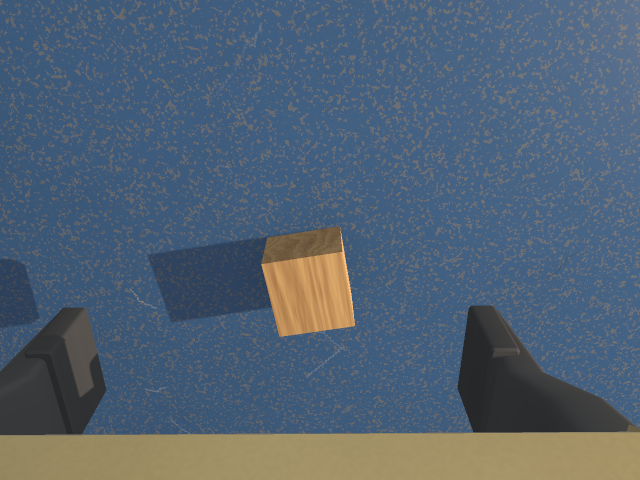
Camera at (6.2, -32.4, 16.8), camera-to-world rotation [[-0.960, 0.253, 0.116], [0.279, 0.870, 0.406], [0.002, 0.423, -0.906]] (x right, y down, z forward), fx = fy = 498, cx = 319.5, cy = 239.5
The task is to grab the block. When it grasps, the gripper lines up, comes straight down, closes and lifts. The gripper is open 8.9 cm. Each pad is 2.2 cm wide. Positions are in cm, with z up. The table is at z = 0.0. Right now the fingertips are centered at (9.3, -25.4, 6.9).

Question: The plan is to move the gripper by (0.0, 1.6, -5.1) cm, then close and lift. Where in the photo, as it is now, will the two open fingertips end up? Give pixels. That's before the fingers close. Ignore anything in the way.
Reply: (178, 293) and (432, 292)

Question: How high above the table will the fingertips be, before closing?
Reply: 1.8 cm

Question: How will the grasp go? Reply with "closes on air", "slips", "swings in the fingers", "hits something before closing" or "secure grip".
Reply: secure grip
